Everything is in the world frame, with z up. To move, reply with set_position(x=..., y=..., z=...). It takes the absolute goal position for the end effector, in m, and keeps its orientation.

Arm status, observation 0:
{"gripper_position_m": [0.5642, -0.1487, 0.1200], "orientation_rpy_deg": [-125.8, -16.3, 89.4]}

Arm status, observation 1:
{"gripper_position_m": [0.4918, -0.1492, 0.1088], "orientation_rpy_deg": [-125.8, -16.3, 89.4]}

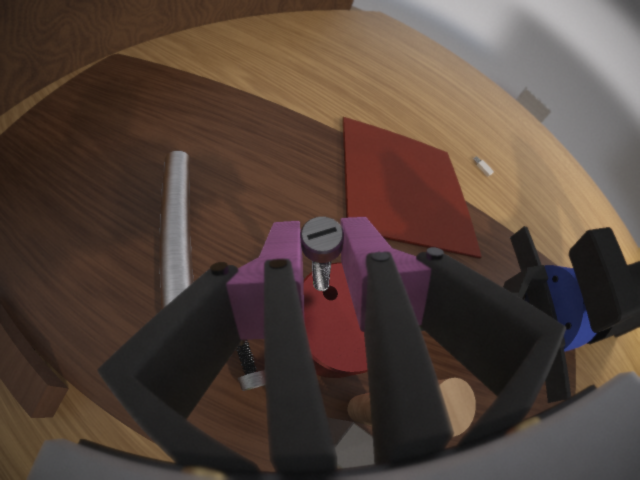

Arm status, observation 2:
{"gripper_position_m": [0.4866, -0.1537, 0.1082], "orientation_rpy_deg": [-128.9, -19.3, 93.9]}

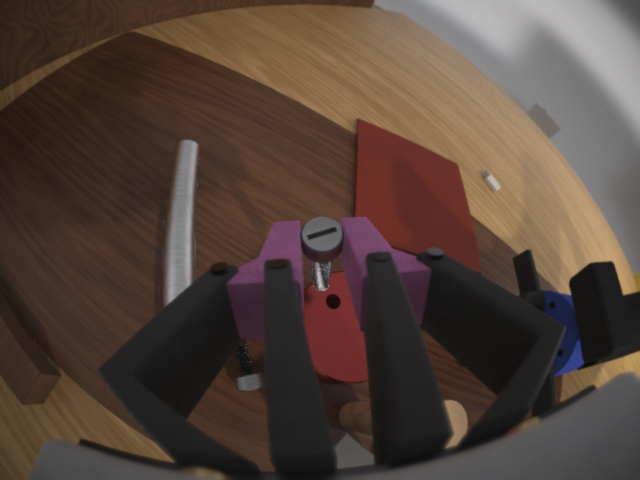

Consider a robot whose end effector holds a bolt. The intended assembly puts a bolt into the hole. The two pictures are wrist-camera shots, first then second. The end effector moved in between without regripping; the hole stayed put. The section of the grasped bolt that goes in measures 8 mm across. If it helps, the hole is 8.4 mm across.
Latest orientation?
[-128.9, -19.3, 93.9]
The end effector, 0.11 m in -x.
set_position(x=0.3766, y=-0.1537, z=0.1082)
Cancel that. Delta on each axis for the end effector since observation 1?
[-0.0052, -0.0045, -0.0006]
